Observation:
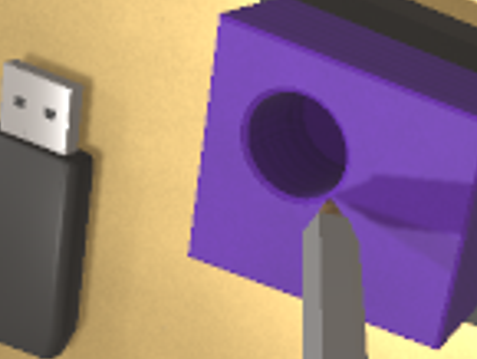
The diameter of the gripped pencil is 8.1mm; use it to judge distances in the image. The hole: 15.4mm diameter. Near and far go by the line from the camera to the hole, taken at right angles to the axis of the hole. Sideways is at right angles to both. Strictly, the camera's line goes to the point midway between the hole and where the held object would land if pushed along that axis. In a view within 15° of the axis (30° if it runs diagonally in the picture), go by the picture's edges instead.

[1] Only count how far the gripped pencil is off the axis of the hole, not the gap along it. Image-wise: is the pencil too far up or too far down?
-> Too far down
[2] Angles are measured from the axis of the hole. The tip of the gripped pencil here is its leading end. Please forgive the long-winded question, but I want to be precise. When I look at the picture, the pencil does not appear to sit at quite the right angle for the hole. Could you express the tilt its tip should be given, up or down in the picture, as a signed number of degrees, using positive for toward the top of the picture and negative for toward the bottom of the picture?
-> -16°
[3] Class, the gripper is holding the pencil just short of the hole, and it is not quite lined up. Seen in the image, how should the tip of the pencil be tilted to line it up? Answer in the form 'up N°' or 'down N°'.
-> down 16°
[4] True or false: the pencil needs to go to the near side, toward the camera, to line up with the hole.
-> False
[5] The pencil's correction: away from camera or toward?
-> Away from the camera.
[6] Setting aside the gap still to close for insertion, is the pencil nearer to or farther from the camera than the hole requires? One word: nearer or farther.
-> nearer
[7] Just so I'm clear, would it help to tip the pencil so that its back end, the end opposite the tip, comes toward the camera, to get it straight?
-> No
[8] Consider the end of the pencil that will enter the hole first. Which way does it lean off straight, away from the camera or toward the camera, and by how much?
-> Away from the camera, 12°
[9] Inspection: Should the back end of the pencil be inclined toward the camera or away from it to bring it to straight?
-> The back end should be inclined 12° away from the camera.
